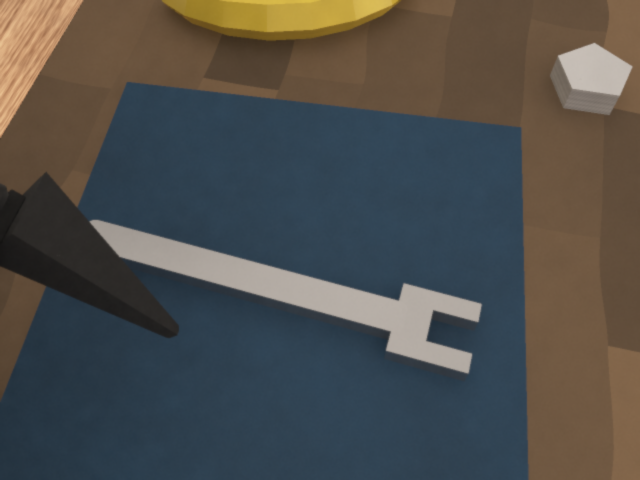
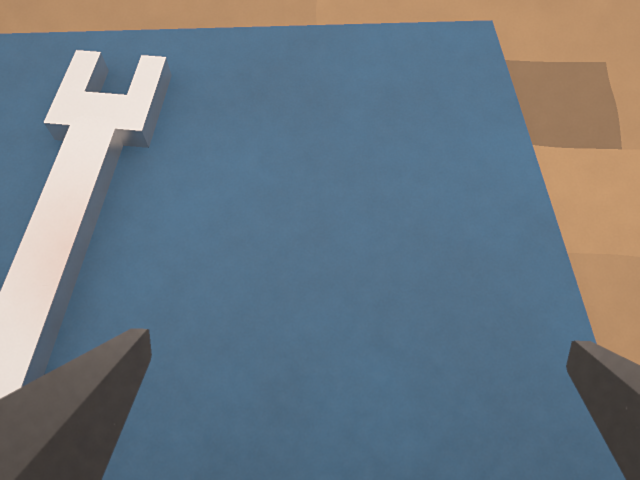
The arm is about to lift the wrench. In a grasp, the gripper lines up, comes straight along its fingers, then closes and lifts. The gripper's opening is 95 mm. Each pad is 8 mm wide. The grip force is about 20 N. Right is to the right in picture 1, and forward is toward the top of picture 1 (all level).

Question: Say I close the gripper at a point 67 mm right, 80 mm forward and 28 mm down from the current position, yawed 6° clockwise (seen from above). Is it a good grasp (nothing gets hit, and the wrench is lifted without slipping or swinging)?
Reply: Yes
